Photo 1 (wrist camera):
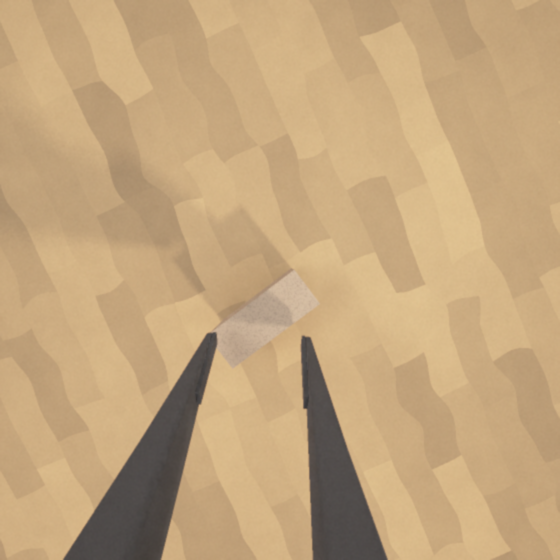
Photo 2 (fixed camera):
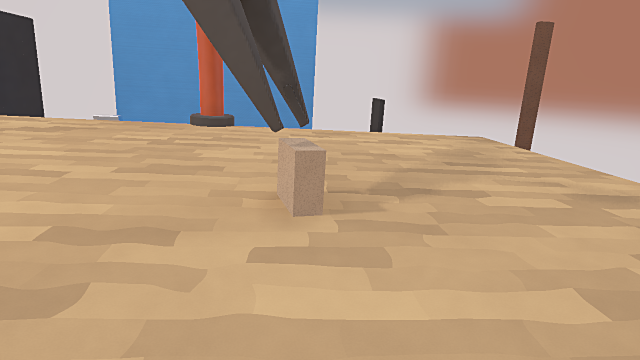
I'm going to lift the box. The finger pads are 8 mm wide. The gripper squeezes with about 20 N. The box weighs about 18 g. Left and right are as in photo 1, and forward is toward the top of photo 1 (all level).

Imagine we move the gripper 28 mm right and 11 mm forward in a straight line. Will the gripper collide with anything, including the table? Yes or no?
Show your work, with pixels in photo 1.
Path of the gripper's tip: [259, 338] to [313, 318]
Height above the table: 62 mm to 62 mm
Nothing is in the way.
Answer: No
